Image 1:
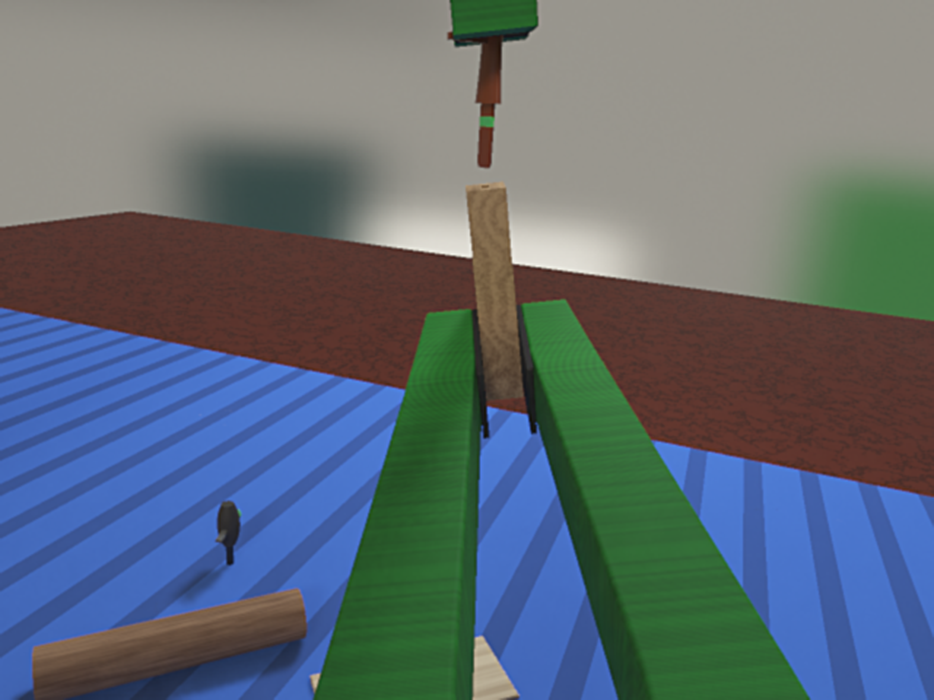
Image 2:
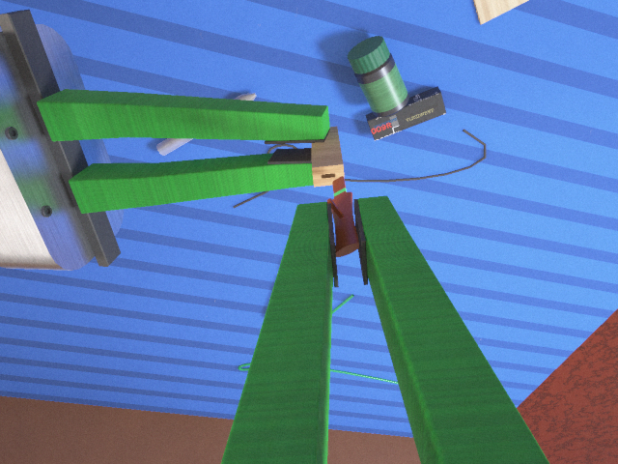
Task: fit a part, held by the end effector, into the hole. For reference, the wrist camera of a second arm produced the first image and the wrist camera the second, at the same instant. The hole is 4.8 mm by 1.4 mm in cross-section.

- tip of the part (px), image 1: [483, 167]
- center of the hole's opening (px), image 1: [485, 186]
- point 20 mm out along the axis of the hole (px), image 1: [474, 66]
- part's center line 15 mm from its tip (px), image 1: [489, 79]
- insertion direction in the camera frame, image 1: [0.10, 0.94, 0.33]
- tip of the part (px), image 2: [338, 179]
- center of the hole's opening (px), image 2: [328, 175]
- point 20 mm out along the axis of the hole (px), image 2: [330, 203]
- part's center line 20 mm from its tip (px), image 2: [343, 216]
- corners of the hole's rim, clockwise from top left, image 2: [321, 174], [335, 173], [335, 177], [321, 178]
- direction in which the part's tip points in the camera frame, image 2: [-0.03, -0.65, 0.76]
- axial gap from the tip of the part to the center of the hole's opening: 3.0 mm
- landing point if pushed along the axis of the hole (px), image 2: [337, 175]
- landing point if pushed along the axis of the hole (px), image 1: [485, 184]
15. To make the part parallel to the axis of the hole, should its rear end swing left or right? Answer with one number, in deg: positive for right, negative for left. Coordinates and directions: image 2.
-1
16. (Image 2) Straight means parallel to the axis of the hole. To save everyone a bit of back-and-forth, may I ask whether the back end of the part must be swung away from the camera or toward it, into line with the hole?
Toward
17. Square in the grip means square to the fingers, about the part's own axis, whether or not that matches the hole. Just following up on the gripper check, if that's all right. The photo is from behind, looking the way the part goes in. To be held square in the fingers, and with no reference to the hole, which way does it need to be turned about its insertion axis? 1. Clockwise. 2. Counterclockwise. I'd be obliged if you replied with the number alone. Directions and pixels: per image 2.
1
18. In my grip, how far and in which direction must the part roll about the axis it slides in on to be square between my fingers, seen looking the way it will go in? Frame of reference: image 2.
27° clockwise
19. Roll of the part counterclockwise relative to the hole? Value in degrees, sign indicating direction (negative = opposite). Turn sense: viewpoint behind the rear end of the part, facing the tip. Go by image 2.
+27
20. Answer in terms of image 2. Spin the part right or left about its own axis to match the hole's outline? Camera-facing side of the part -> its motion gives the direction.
right
